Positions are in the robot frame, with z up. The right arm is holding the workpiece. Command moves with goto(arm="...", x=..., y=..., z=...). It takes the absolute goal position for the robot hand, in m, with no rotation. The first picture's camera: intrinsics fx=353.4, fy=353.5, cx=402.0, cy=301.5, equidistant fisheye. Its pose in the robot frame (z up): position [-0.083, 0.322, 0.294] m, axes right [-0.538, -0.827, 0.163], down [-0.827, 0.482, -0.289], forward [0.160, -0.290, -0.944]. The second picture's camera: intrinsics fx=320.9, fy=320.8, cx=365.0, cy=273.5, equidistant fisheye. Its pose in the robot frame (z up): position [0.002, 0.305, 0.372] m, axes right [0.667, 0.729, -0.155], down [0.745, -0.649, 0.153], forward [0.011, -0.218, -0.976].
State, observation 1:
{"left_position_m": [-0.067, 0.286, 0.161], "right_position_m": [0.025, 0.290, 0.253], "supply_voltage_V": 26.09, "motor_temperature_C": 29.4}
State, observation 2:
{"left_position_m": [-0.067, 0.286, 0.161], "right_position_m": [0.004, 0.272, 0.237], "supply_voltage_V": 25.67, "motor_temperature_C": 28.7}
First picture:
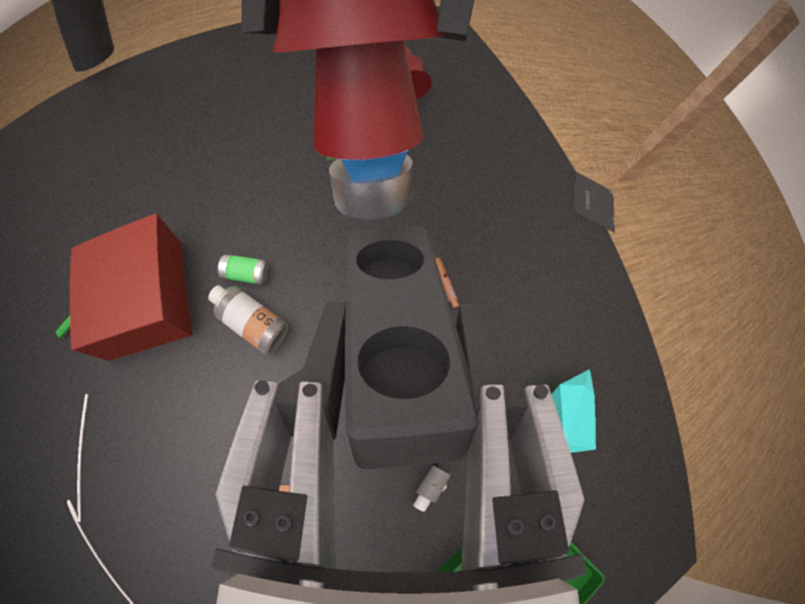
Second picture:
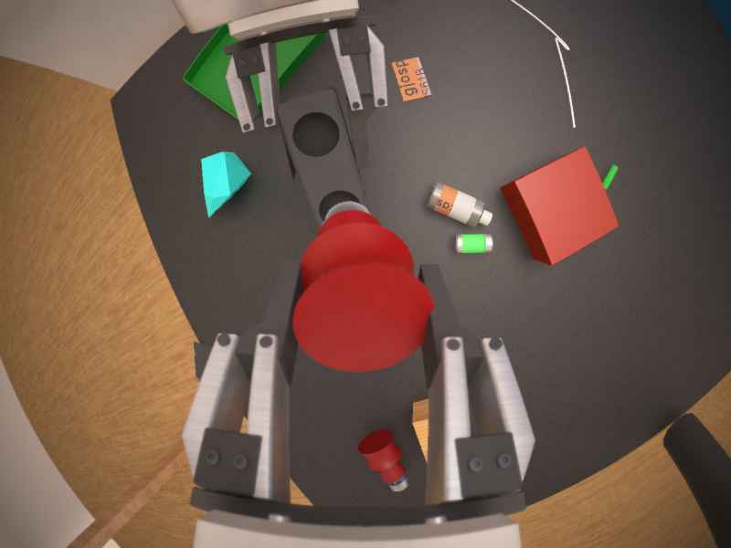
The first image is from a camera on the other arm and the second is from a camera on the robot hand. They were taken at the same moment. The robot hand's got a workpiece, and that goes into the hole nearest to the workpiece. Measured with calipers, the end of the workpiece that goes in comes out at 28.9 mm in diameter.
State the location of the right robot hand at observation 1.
[0.025, 0.290, 0.253]
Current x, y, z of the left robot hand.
[-0.067, 0.286, 0.161]
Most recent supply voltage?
25.67 V
